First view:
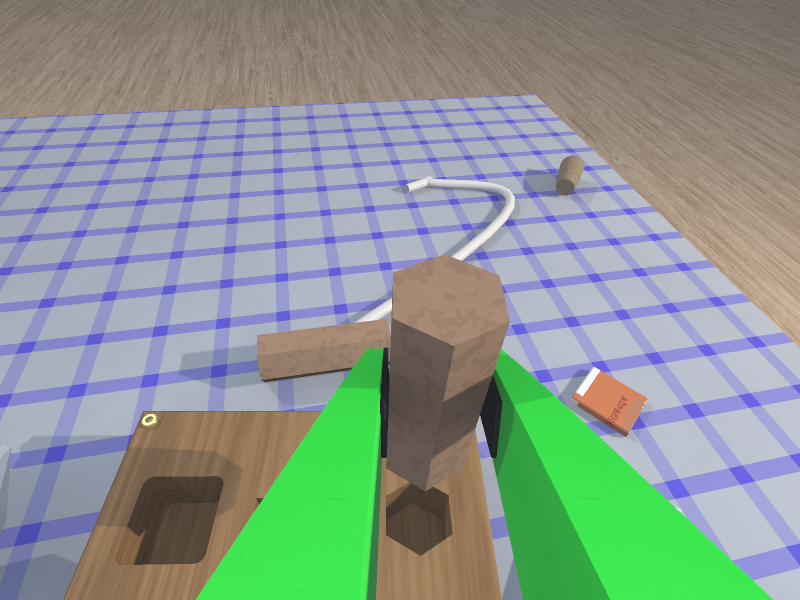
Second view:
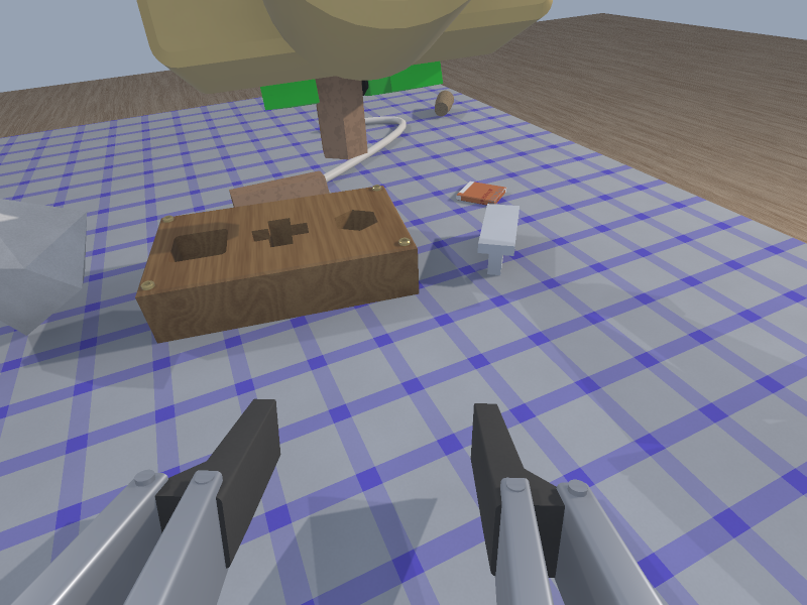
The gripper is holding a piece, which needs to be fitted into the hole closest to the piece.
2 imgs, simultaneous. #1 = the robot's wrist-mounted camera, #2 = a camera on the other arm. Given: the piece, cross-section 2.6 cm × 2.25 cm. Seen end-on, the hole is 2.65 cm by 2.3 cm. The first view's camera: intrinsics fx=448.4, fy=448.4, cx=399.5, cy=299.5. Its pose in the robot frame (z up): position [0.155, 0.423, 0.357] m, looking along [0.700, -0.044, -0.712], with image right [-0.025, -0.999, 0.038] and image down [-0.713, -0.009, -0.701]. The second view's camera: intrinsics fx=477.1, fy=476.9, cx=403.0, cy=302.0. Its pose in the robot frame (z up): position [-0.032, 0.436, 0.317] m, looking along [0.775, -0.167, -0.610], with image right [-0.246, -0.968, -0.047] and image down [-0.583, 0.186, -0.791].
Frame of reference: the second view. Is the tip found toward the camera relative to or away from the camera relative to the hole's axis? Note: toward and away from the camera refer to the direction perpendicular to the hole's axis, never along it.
Away
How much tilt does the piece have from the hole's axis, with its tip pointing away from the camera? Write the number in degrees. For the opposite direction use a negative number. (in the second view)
0
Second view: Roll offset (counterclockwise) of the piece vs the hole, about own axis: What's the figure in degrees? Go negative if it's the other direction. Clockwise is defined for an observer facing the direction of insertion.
-1
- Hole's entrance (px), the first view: (418,514)
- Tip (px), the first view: (423,448)
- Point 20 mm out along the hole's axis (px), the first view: (422,492)
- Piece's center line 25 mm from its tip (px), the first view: (430,404)
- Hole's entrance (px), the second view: (355,219)
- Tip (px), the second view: (345,151)
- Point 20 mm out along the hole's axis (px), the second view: (351,186)
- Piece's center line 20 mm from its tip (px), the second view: (340,112)
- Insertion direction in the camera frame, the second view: [0.05, 0.79, 0.61]
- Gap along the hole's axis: 38 mm
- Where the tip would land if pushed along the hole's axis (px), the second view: (352,215)
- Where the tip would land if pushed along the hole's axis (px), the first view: (415,496)
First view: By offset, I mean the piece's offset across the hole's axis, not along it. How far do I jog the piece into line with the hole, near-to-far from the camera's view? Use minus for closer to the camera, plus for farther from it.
-6 mm
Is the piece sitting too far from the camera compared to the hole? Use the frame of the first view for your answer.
Yes
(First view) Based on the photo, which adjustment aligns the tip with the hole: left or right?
Right
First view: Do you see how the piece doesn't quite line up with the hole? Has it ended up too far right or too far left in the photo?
It's ended up too far left.
